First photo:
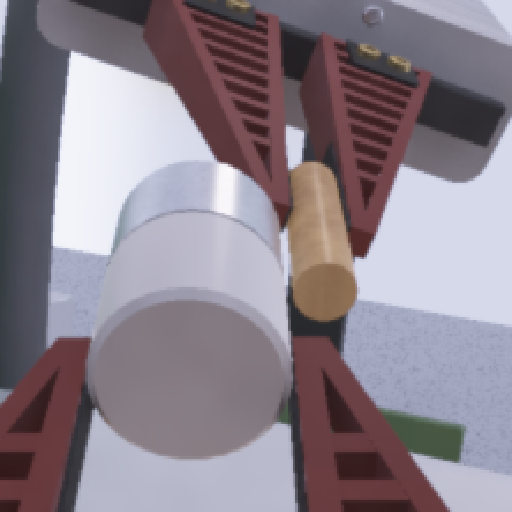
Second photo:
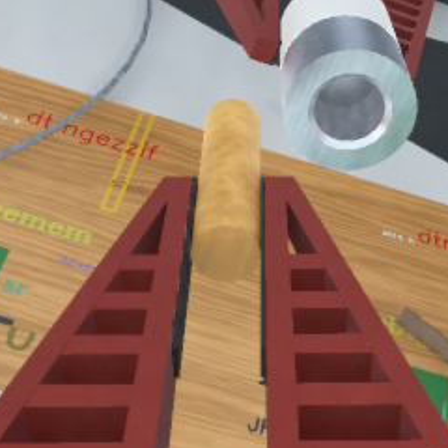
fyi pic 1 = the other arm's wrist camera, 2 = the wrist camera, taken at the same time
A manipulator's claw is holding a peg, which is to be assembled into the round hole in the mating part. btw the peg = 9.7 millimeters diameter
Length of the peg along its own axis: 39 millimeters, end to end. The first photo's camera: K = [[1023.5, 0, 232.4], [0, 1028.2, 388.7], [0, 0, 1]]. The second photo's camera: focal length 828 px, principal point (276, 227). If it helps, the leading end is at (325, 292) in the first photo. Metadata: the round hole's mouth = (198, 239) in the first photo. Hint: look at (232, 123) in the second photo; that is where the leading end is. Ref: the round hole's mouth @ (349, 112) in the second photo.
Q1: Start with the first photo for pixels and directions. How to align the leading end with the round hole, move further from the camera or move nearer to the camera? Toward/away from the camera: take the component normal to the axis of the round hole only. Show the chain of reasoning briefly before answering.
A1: The first photo: leading end at (325, 292), round hole at (198, 239)
The second photo: leading end at (232, 123), round hole at (349, 112)
Let g be the gap along the axis, d the offset away from the first photo's camera, and s the offset to the right in the first photo
s ≈ 18.2 mm
In the first photo it looks -6.5 mm out along the axis: 0.44 g - 0.89 d + 0.13 s = -6.5
In the second photo it looks -2.3 mm out along the axis: 0.46 g + 0.72 d - 0.52 s = -2.3
Solving: g = 0.0 mm, d = 10.0 mm
Answer: nearer
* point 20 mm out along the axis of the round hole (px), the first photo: (201, 183)
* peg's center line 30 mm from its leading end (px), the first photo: (312, 208)
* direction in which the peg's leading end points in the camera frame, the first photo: [0.00, 0.56, -0.83]
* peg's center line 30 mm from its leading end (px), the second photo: (227, 218)
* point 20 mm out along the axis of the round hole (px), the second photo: (361, 171)
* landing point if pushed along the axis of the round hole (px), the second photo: (232, 123)
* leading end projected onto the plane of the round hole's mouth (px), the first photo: (325, 292)
